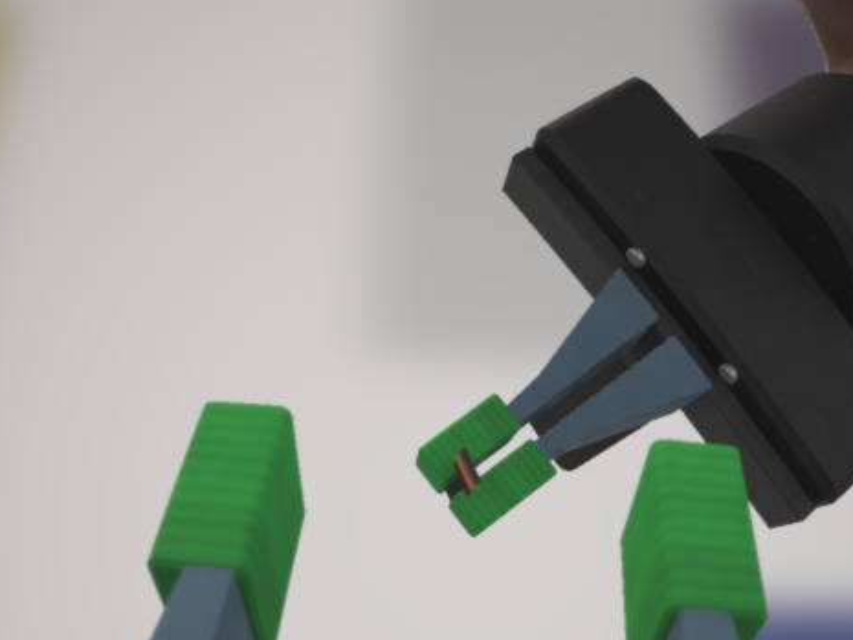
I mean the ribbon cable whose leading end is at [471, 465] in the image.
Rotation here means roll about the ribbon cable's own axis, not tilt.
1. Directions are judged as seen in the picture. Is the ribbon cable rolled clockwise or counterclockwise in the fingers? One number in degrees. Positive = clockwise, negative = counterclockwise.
12.5
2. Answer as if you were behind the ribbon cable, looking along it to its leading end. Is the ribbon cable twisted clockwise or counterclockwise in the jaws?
Counterclockwise
